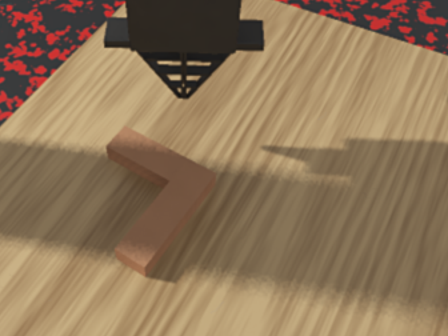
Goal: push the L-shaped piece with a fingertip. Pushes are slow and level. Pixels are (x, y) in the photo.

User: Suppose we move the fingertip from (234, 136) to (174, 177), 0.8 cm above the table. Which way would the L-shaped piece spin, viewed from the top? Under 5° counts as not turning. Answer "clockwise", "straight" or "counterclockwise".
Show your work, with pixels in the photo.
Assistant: In the photo, it goes mostly left.
The center of mass is at (159, 191).
The push's line passes through the center of mass.
Pushing left, through the center of mass, slides it with almost no turn.
Answer: straight
